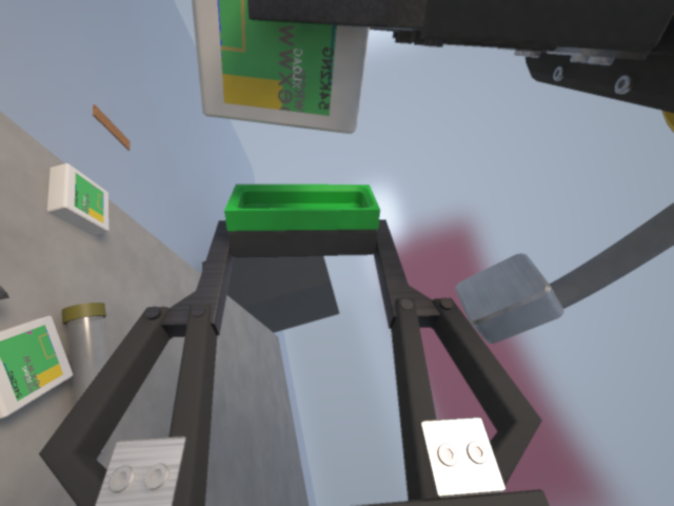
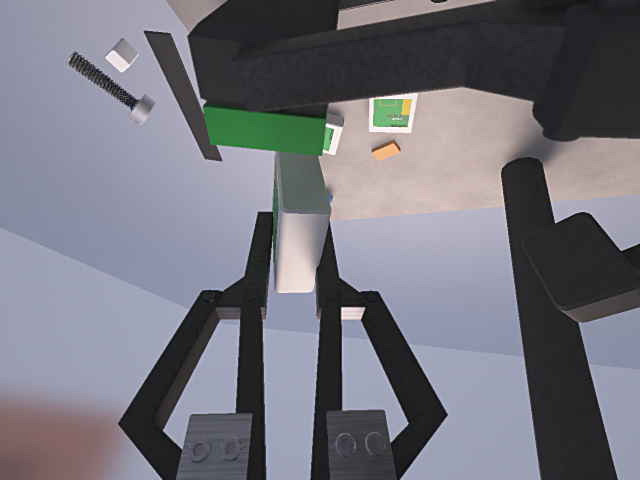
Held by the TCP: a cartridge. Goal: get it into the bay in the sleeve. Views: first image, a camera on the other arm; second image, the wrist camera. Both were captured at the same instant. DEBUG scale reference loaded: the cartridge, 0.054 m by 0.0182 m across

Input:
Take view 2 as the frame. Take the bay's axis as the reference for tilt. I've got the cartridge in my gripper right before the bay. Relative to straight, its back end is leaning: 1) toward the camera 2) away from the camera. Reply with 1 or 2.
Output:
1

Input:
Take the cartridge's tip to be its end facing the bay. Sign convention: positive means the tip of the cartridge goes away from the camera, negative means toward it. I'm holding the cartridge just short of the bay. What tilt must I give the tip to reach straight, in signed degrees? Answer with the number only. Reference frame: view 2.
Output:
-3.4

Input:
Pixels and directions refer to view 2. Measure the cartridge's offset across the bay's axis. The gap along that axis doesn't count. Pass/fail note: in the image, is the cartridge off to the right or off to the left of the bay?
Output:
Off to the right

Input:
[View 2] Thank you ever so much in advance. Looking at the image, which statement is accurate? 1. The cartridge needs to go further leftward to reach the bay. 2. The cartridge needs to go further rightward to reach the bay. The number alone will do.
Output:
1

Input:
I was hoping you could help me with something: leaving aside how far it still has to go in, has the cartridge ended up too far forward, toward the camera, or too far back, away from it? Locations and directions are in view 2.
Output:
back

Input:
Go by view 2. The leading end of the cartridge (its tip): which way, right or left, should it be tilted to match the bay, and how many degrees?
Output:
Left, 4.4°

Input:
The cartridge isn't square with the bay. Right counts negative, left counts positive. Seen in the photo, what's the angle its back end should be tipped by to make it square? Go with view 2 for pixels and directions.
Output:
-4.4°

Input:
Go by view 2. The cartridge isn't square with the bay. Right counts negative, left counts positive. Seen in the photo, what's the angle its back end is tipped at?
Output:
4.4°
